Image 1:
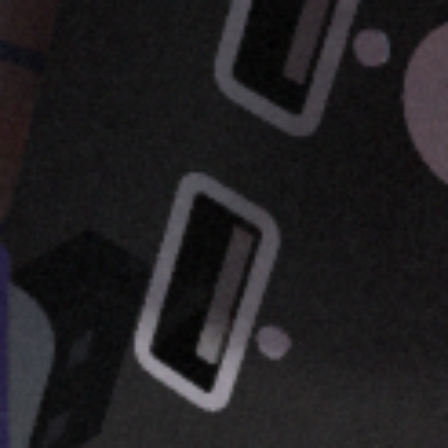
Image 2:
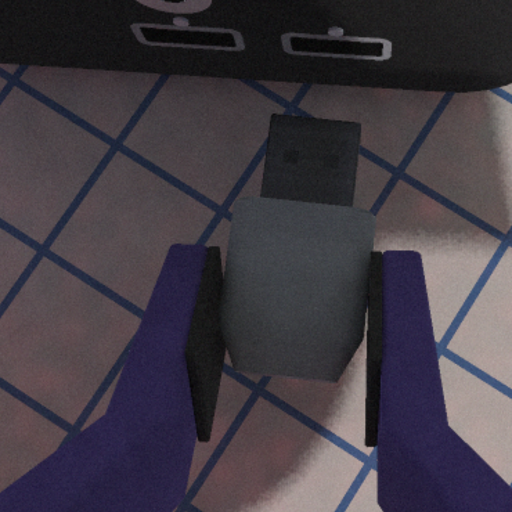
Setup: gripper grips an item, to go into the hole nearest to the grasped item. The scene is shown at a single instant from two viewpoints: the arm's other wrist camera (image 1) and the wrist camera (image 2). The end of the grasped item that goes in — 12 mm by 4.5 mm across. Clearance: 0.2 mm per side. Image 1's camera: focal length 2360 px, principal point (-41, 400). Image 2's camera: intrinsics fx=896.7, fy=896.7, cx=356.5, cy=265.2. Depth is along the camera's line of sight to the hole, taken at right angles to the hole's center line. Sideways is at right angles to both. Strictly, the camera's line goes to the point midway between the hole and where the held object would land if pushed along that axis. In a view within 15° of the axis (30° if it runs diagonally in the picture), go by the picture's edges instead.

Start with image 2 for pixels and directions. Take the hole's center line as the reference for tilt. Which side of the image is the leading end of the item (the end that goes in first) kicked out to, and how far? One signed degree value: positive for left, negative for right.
-2°
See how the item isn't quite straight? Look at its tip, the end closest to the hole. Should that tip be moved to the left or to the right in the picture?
Left
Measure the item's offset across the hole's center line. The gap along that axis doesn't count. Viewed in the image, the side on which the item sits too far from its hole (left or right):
Left
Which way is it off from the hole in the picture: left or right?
Left
